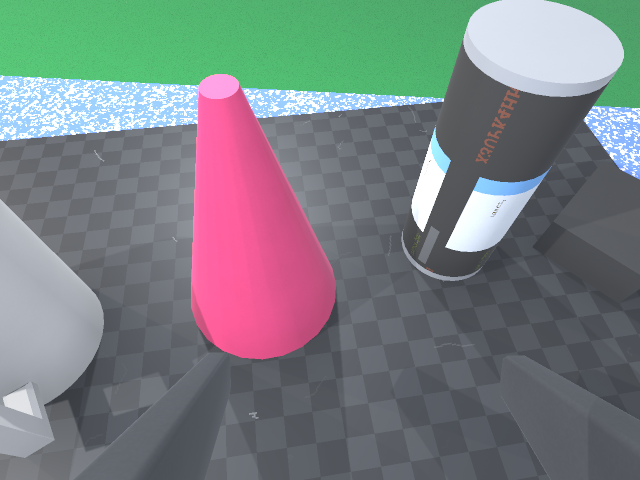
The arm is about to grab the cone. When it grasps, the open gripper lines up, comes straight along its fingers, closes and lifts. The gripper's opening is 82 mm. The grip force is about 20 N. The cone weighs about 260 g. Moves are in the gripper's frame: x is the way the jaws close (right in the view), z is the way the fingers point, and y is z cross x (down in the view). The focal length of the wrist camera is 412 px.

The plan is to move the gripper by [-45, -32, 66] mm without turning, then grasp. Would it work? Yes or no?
Yes

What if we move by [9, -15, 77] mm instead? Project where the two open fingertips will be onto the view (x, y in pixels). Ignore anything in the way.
[281, 261] and [452, 263]

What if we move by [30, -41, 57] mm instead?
[327, 213] and [523, 216]
